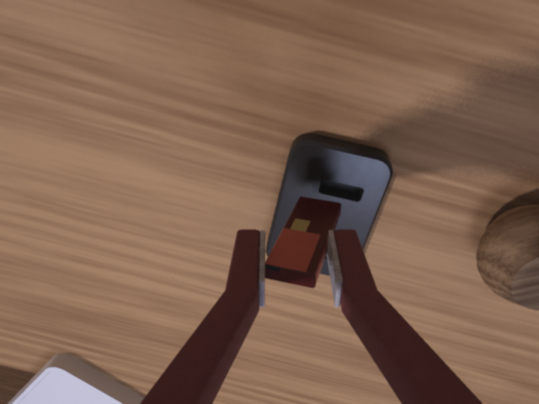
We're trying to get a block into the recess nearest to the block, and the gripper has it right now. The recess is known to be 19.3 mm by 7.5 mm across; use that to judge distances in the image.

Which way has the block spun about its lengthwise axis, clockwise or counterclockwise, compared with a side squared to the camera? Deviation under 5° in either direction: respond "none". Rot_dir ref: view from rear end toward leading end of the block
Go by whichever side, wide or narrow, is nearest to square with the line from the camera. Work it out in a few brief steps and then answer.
Across its leading end, its midline runs from [300, 202] to [340, 208]
Square to the camera, that would run from [301, 197] to [338, 213]
So it's rolled about 17° counterclockwise
Final answer: counterclockwise
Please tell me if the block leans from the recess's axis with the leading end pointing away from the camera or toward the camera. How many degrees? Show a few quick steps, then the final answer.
Leading end at [319, 205]
30 mm back along its center line: [302, 244]
If it were straight, that would be at [318, 249]
The difference has a component of 3.4 px toward the camera
At about 2.18 px/mm, that's 3.4 / 2.18 = 1.6 mm
Its rear end leans asin(1.6 / 30) = 3° that way, so its leading end points away from the camera
Final answer: away, 3°
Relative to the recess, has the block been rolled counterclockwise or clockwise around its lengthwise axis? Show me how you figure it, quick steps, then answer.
Across its leading end, its midline runs from [300, 202] to [340, 208]
Matched to the recess, that would run from [300, 198] to [339, 211]
So it's rolled about 11° counterclockwise
Final answer: counterclockwise
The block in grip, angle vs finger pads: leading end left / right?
right
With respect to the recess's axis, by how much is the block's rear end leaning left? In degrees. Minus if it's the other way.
11
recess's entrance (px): [341, 190]
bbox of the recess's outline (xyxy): [318, 179, 363, 201]
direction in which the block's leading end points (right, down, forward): [0.30, -0.47, 0.83]
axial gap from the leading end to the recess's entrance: 11.8 mm
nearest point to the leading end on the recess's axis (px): [341, 205]
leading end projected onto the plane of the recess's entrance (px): [320, 191]
